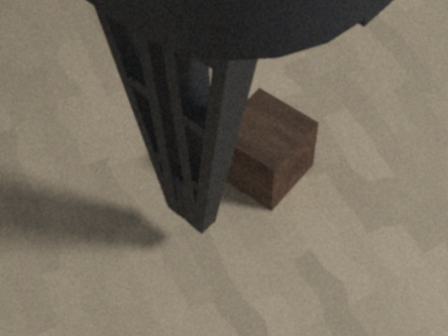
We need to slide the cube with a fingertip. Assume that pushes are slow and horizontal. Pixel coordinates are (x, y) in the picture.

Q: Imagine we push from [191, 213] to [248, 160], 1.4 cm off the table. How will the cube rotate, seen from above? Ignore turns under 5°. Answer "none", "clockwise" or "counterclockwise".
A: none
